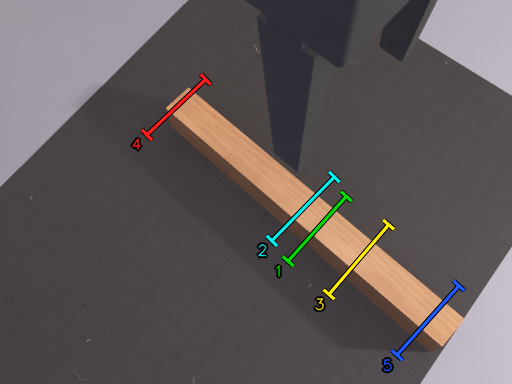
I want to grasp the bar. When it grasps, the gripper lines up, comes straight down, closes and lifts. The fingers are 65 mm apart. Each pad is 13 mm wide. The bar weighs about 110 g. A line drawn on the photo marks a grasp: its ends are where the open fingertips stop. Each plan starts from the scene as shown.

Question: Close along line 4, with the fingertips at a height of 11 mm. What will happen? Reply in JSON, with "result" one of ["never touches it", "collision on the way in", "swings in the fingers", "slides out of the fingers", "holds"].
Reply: {"result": "holds"}

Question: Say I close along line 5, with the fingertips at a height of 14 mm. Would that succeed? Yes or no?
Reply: Yes
